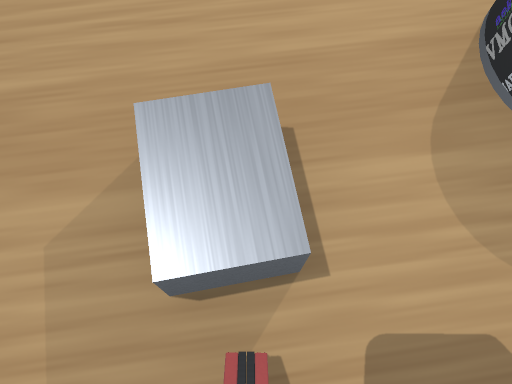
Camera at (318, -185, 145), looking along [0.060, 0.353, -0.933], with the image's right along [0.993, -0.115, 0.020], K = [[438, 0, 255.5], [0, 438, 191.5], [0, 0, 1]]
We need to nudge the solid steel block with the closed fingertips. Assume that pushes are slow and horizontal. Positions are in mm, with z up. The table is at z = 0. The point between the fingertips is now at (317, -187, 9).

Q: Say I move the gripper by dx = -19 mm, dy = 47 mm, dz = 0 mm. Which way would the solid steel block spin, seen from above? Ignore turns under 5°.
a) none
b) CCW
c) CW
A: c

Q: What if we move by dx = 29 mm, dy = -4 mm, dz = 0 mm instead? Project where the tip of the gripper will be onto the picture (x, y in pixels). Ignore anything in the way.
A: (347, 368)
